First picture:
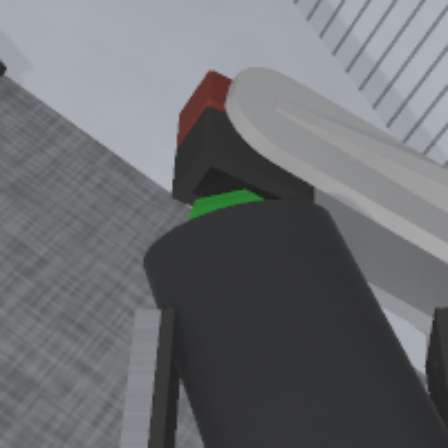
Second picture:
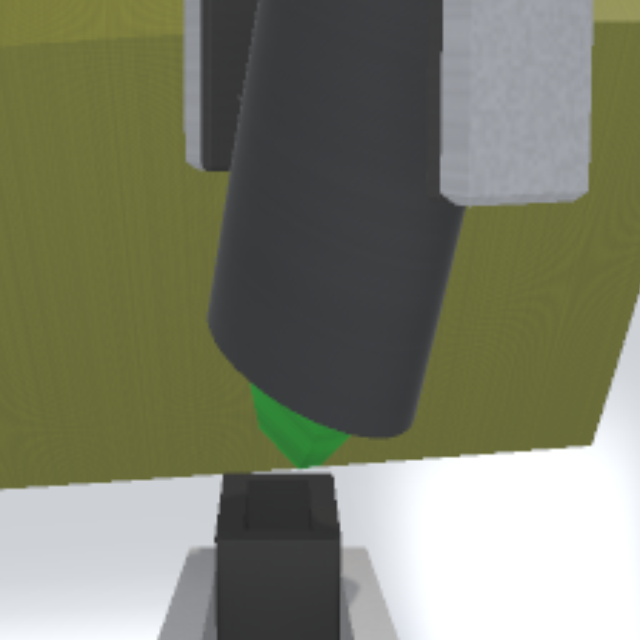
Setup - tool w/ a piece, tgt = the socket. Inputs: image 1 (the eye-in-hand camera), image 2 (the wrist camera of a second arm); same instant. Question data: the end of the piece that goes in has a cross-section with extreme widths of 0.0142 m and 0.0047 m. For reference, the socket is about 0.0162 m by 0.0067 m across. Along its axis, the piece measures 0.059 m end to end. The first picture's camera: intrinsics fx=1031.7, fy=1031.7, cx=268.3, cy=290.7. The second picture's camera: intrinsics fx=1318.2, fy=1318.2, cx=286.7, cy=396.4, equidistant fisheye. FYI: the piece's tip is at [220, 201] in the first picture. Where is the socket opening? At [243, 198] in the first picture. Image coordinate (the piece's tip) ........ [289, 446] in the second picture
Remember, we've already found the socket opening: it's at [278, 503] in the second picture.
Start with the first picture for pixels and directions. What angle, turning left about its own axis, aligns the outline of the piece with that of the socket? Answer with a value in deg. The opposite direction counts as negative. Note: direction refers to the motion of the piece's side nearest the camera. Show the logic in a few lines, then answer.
Across its tip, its midline runs from [195, 206] to [245, 195]
Matched to the socket, that would run from [198, 195] to [241, 206]
So it's rolled about 31° left
Answer: -31
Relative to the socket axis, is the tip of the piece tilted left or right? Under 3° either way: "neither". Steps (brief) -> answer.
Tip at [220, 201]
30 mm back along its center line: [278, 332]
If it were straight, that would be at [214, 340]
The difference has a component of 64.4 px right
At about 6.97 px/mm, that's 64.4 / 6.97 = 9.2 mm
Its tail end leans asin(9.2 / 30) = 18° that way, so its tip points left
Answer: Left
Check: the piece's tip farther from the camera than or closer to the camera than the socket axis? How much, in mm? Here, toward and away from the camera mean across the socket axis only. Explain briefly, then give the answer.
The first picture: tip at [220, 201], socket at [243, 198]
The second picture: tip at [289, 446], socket at [278, 503]
Let g be the gap along the axis, d the offset away from the first picture's camera, and s the offset to the right in the first picture
s ≈ -3.8 mm
In the first picture it looks 0.5 mm out along the axis: 0.66 g + 0.75 d + 0.01 s = 0.5
In the second picture it looks 6.0 mm out along the axis: 0.95 g - 0.15 d - 0.28 s = 6.0
Solving: g = 4.7 mm, d = -3.4 mm
Answer: 3.4 mm closer
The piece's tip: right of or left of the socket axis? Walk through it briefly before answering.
Tip at [220, 201], socket at [243, 198]
Gap along the axis ≈ 4.7 mm
Pushed straight in, it lands at [221, 182]
Its miss has a component of 22.5 px left
Scale that way ≈ 5.98 px/mm
Offset = 22.5 / 5.98 = 3.8 mm
Answer: Left
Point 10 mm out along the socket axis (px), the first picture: [242, 239]
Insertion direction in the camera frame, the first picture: [0.00, -0.72, 0.69]
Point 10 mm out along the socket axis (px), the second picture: [278, 410]
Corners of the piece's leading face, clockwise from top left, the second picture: [259, 428], [281, 424], [321, 465], [298, 469]
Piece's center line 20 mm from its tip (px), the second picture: [323, 277]
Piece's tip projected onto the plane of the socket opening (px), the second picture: [289, 488]
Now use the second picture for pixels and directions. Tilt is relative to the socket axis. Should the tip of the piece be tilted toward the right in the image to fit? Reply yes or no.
yes
